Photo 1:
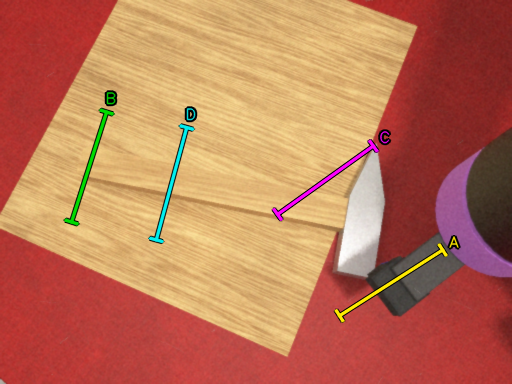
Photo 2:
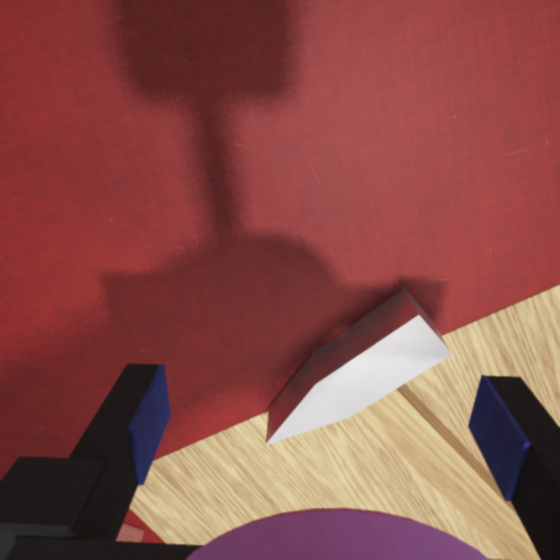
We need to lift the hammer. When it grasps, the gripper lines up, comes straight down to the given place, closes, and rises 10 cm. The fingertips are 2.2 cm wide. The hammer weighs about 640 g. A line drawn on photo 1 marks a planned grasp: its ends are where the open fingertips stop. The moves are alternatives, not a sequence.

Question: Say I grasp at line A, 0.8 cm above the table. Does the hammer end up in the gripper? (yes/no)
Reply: no

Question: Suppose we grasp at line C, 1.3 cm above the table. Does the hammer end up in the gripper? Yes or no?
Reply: No
